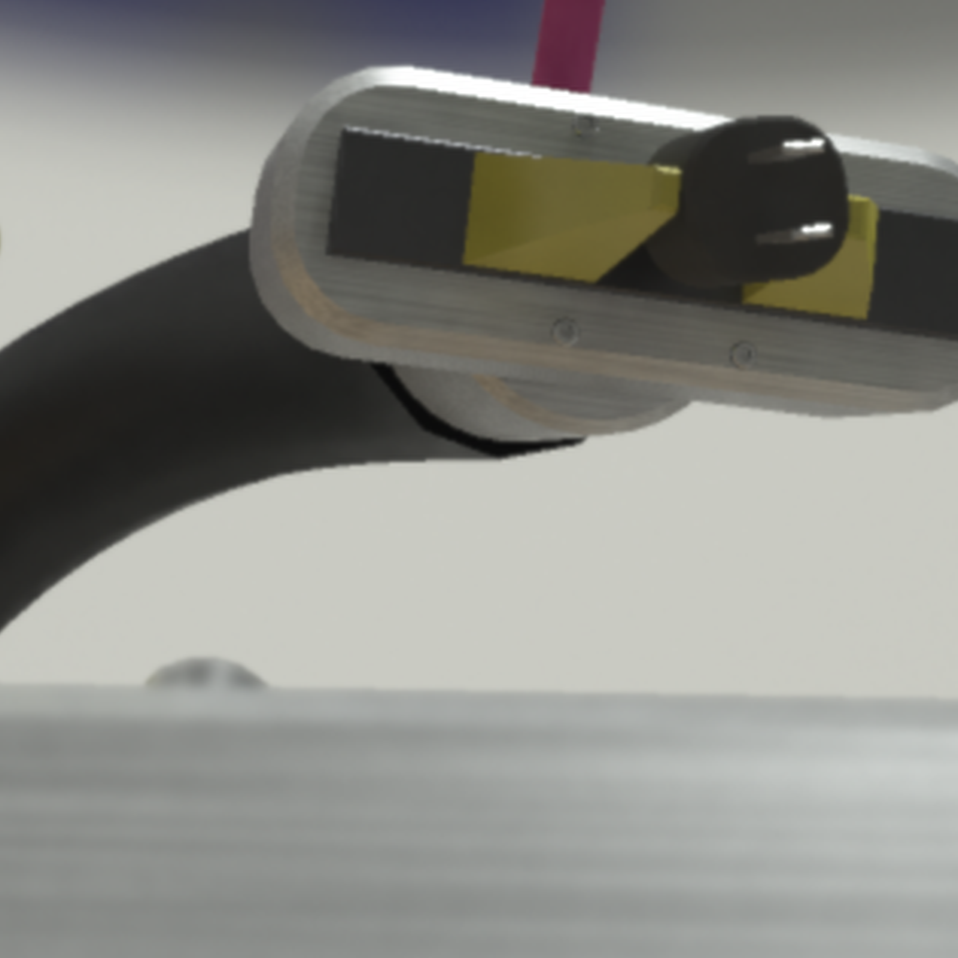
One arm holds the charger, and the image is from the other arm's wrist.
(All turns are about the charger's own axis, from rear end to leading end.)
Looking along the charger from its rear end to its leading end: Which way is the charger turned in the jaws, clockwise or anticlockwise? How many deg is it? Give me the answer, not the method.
Clockwise, 13°
